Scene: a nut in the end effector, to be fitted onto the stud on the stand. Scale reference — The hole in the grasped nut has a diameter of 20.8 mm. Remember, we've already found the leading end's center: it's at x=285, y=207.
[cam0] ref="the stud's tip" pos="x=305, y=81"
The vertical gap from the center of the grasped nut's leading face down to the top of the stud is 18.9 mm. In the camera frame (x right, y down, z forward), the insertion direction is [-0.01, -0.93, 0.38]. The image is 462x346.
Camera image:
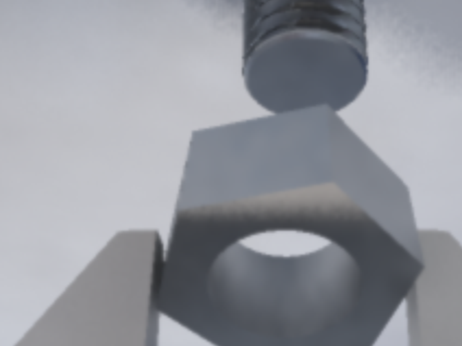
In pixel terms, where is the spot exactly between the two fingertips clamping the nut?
x=283, y=237
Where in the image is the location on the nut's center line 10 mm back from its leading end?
x=285, y=252
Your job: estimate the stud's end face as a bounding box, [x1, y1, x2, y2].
[247, 37, 364, 118]
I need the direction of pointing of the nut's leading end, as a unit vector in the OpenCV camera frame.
[0.00, -0.73, 0.68]
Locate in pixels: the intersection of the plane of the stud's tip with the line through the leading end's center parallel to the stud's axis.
x=284, y=106
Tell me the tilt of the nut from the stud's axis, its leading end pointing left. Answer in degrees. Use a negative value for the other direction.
0
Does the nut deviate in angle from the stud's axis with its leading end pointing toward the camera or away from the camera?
away
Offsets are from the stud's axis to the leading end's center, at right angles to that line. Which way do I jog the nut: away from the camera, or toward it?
toward
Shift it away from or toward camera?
Toward
